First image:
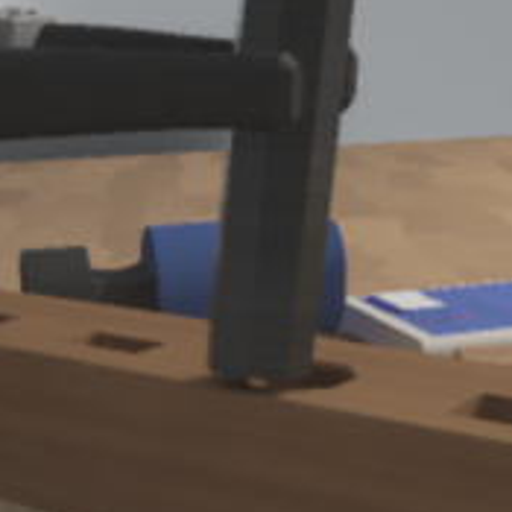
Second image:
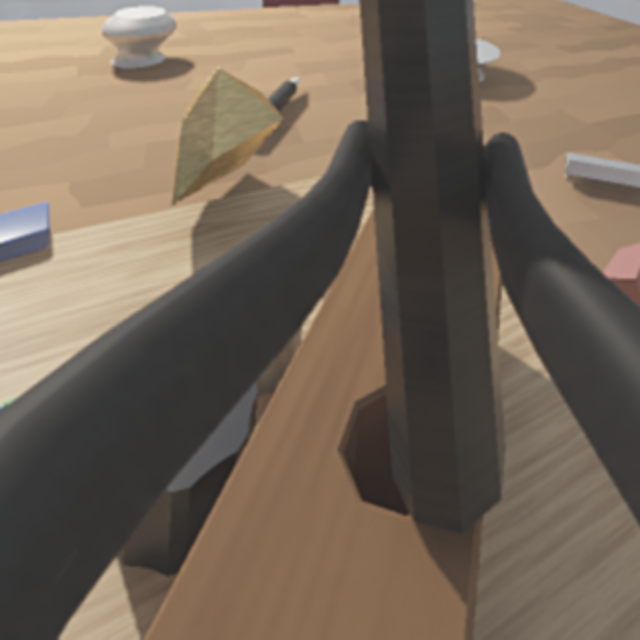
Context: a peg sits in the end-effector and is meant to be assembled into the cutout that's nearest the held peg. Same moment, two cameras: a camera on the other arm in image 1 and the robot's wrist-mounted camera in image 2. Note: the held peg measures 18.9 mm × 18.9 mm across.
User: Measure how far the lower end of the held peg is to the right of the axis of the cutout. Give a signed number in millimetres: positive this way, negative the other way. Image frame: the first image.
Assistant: -7.9
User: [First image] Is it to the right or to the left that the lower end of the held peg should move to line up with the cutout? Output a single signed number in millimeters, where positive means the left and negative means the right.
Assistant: -7.9
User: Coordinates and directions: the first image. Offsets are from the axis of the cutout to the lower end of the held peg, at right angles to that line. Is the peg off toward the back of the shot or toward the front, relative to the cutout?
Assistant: Toward the front
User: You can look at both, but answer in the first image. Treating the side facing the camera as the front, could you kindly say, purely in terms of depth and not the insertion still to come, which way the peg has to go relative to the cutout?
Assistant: Toward the back
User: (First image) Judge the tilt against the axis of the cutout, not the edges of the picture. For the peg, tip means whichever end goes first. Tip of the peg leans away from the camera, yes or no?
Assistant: No
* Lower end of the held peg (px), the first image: (257, 370)
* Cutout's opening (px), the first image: (298, 374)
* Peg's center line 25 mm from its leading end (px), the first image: (271, 235)
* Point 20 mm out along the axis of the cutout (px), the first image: (302, 270)
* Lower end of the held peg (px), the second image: (449, 461)
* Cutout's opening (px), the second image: (399, 441)
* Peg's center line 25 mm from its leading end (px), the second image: (439, 319)
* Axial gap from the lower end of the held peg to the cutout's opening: 2.6 mm
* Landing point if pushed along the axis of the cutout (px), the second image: (448, 475)
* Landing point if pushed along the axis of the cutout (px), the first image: (257, 384)
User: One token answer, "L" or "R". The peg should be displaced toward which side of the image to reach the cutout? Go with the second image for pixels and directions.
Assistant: L
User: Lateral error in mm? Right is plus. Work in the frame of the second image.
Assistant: 9.3 mm
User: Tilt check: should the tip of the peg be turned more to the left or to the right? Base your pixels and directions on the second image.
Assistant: left
